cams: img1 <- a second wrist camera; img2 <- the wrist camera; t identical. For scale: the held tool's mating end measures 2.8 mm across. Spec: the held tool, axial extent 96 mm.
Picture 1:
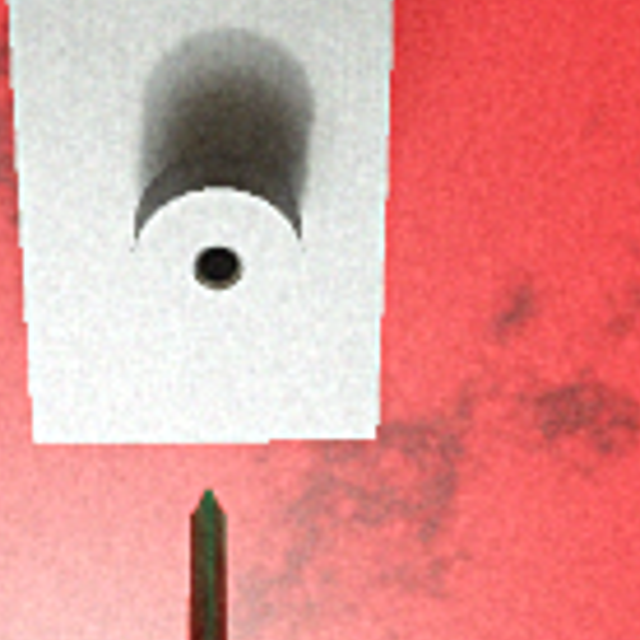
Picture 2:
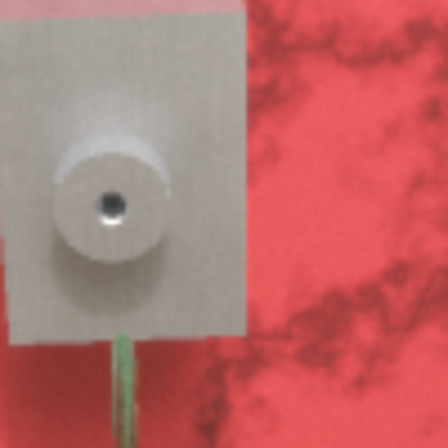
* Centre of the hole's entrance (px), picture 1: (218, 267)
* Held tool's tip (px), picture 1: (208, 488)
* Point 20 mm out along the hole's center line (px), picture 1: (219, 372)
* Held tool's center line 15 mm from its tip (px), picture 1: (208, 602)
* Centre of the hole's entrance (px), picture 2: (112, 208)
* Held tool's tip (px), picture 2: (122, 331)
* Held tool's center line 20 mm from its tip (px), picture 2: (125, 414)
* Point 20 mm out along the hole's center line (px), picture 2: (113, 267)
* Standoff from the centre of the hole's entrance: 38.3 mm
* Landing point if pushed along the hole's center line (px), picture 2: (119, 208)
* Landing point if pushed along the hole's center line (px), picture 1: (207, 267)
